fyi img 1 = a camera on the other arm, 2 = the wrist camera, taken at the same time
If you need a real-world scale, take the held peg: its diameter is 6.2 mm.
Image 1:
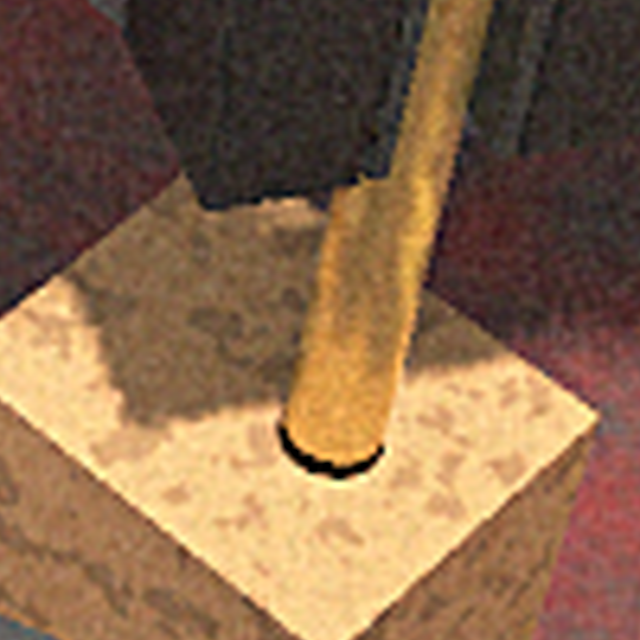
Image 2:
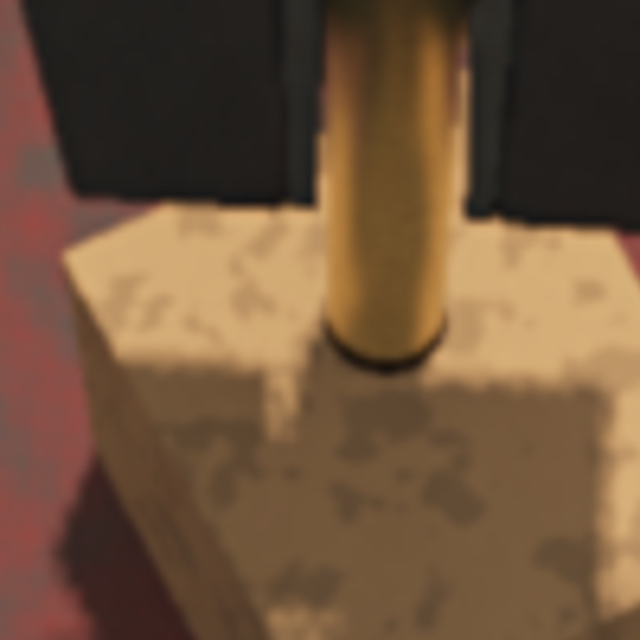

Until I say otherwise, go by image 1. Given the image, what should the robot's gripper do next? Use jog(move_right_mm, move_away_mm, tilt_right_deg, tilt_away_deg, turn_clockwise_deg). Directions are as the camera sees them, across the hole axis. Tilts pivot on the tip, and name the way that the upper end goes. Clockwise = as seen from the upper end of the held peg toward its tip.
jog(-0.1, 0.1, 0, 0, 0)
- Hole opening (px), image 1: (330, 435)
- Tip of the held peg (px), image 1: (335, 422)
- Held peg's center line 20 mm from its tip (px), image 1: (384, 213)
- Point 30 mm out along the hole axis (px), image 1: (406, 116)
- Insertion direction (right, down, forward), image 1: [-0.02, 0.72, 0.70]
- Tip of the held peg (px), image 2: (385, 301)
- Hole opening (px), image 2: (384, 316)
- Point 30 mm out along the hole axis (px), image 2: (394, 37)
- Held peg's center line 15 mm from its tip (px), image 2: (390, 170)
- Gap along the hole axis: 2 mm
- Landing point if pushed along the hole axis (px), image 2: (385, 314)
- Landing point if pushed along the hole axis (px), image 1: (331, 437)
